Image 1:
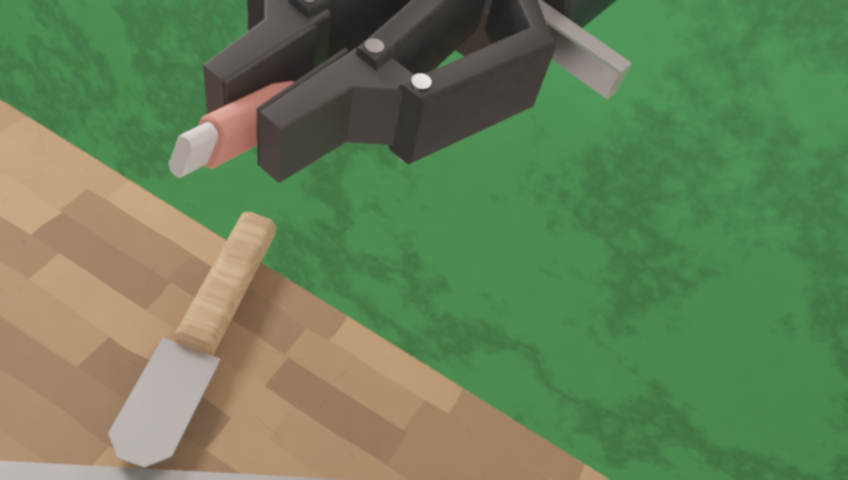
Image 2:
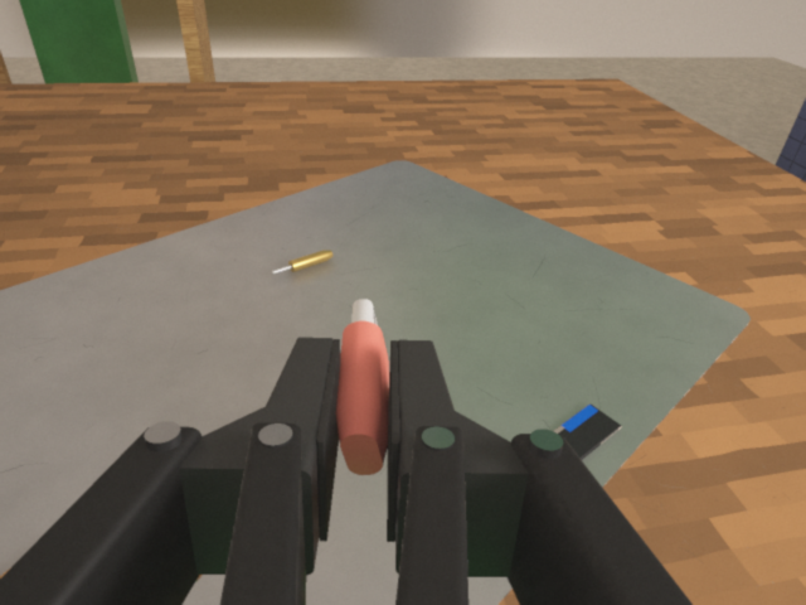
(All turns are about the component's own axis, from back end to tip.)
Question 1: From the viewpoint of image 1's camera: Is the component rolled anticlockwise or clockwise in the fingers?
Clockwise
